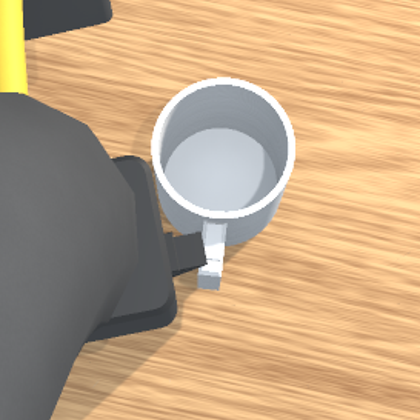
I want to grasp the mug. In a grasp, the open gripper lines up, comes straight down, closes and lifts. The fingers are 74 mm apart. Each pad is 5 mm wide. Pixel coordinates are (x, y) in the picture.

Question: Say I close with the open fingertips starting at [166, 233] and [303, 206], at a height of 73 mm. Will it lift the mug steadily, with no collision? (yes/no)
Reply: yes
